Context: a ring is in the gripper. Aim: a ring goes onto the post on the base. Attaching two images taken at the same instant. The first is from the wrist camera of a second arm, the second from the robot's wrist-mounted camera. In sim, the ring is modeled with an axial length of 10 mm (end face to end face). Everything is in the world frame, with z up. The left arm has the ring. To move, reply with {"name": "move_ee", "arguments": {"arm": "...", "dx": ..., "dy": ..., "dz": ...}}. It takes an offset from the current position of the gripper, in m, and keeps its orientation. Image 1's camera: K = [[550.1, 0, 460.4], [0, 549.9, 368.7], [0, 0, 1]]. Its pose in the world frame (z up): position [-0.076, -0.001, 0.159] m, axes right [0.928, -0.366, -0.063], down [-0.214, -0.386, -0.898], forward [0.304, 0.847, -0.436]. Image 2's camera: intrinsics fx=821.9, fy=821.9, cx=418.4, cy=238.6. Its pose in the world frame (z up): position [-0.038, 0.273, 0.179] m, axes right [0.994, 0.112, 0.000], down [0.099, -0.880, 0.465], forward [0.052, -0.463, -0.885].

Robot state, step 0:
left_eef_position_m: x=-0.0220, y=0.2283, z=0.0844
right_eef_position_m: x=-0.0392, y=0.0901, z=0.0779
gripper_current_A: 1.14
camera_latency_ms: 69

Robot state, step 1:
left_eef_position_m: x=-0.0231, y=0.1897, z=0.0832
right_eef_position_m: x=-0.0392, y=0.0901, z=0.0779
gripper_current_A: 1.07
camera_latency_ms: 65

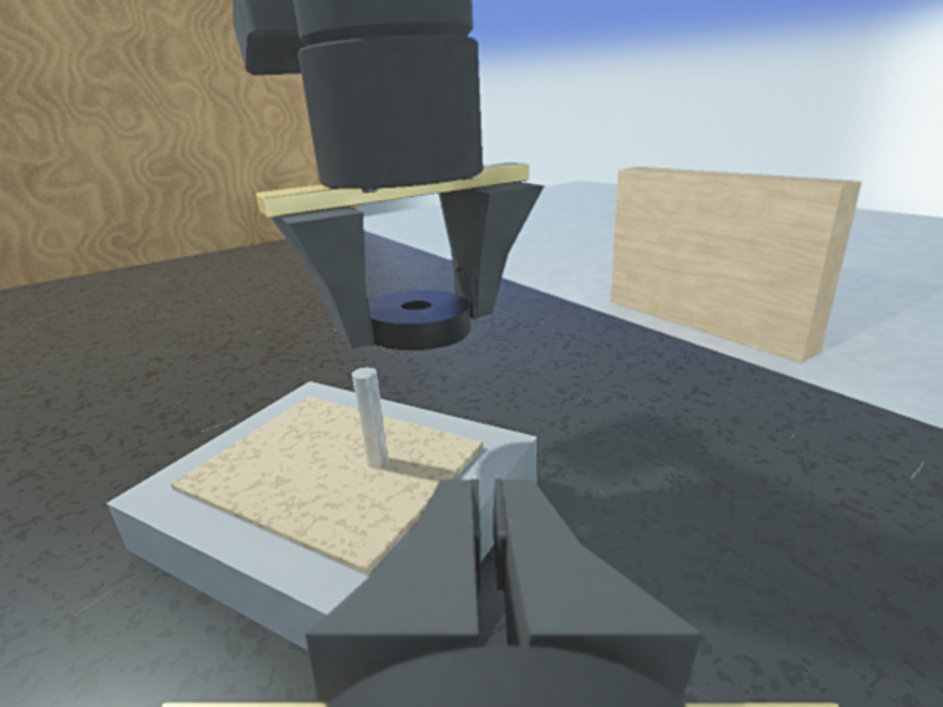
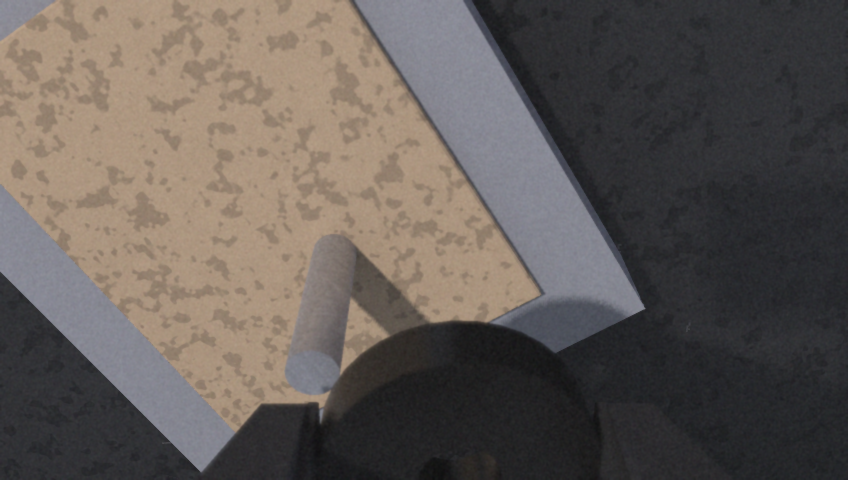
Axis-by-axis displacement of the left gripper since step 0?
x=-0.0011, y=-0.0386, z=-0.0012

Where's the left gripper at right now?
x=-0.0231, y=0.1897, z=0.0832

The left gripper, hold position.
{"name": "move_ee", "arguments": {"arm": "left", "dx": 0.0000, "dy": 0.0000, "dz": 0.0000}}
